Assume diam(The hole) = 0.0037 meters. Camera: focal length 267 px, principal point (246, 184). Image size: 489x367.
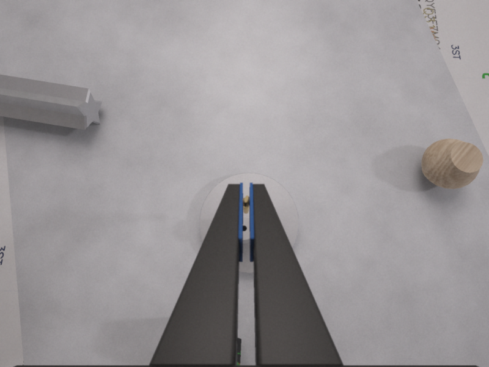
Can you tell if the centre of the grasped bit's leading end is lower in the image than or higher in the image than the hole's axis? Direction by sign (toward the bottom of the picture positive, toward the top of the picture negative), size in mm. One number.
-10
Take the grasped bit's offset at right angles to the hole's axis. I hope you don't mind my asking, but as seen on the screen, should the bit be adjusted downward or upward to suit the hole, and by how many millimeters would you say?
Downward, 10 mm
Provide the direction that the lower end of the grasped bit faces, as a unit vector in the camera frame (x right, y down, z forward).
[0.00, 0.19, 0.98]
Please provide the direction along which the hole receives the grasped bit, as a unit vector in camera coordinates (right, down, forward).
[0.00, 0.20, 0.98]
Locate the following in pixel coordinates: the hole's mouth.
(244, 228)
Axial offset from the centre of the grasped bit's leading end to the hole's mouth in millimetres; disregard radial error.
Can't tell exactly from nearly end-on: roughly 3 to 21 mm. A side view would help.
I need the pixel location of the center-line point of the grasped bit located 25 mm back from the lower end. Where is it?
(246, 206)
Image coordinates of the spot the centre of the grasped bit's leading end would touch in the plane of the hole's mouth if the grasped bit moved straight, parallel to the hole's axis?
(246, 212)
